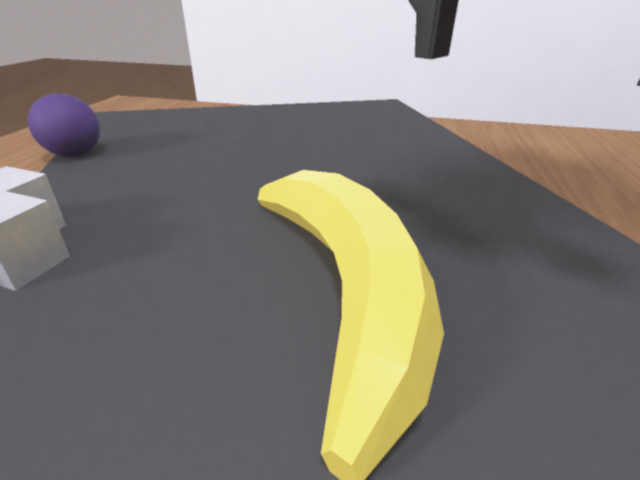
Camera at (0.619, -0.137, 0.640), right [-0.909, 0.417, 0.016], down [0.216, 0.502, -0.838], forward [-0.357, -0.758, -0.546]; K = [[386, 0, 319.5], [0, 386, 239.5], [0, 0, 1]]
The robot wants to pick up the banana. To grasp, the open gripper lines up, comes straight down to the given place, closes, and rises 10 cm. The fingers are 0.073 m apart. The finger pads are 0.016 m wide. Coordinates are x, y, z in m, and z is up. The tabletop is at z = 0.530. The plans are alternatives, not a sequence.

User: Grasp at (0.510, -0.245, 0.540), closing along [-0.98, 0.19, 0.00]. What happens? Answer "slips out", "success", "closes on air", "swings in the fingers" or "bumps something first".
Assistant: bumps something first

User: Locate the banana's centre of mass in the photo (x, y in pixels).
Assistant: (353, 252)

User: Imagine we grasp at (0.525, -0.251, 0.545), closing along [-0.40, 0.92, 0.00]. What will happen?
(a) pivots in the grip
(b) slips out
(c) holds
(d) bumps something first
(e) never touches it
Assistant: d
